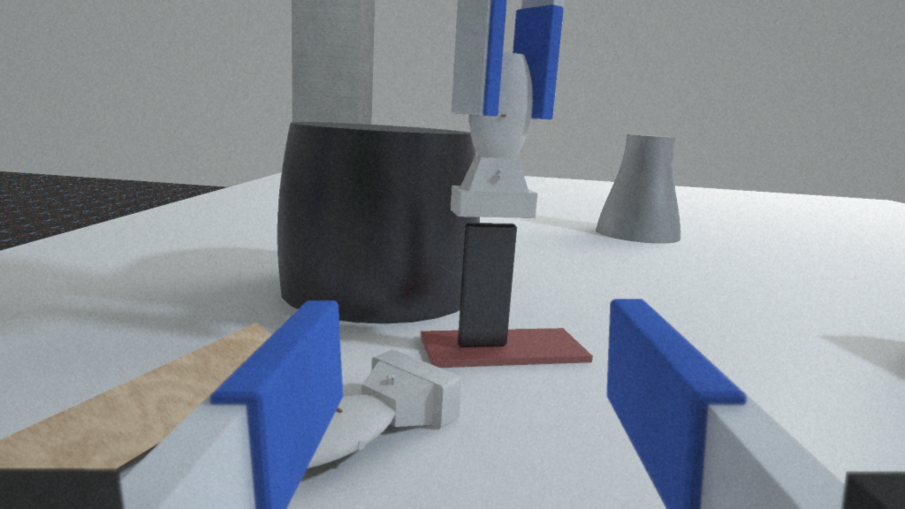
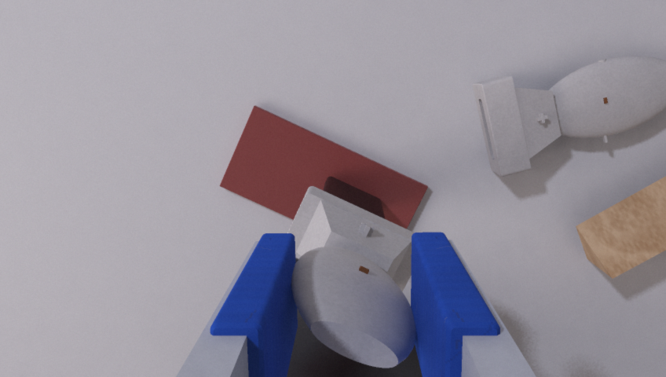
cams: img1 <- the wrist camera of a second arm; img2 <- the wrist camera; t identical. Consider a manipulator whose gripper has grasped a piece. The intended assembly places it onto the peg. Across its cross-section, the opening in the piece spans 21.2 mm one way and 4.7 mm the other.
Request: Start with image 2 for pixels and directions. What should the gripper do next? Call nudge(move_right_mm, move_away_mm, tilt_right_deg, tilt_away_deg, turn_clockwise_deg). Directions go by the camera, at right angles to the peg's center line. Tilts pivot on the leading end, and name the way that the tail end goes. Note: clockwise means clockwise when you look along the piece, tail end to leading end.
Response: nudge(0.0, 0.1, 0, 0, 0)
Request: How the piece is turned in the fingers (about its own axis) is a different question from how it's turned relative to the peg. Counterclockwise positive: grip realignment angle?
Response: +26°
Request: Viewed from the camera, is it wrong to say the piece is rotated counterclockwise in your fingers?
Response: Yes
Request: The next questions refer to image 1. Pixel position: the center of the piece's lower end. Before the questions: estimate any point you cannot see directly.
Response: (492, 214)
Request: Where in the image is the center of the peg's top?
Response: (491, 223)
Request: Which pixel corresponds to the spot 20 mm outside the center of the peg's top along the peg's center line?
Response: (495, 172)
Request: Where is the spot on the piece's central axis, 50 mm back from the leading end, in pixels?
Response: (502, 82)
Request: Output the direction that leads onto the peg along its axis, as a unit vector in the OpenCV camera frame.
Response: [-0.06, 0.97, 0.24]
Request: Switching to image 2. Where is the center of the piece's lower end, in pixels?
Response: (353, 235)
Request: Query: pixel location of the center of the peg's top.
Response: (353, 231)
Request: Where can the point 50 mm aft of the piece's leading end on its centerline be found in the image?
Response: (354, 315)
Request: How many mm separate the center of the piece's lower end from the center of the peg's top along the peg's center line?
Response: 3.7 mm
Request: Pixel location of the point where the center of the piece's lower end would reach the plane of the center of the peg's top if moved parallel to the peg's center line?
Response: (353, 231)
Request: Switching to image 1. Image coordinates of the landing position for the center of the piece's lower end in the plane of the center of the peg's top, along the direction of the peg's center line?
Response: (491, 223)
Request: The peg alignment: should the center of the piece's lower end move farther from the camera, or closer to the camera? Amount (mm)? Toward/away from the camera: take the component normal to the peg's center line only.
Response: farther, 0.1 mm
